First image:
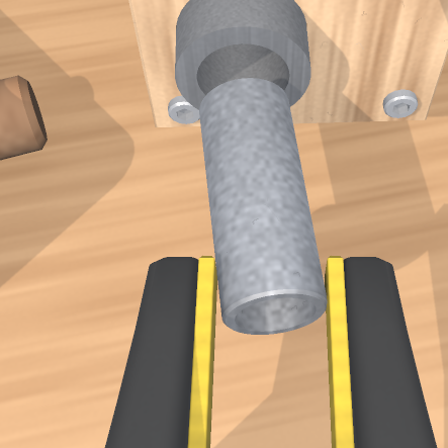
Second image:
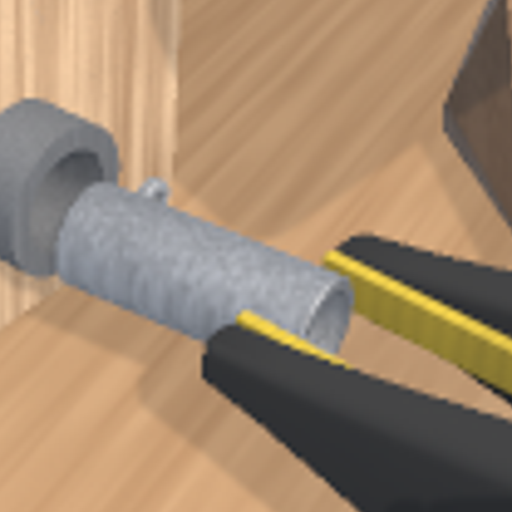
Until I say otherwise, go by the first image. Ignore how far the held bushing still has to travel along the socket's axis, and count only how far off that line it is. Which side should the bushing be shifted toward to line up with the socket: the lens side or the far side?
the lens side
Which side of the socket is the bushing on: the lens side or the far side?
the far side
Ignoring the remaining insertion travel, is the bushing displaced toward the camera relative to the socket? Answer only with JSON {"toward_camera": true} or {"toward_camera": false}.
{"toward_camera": false}
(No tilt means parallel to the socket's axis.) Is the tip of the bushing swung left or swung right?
It's swung left.
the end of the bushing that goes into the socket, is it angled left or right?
left
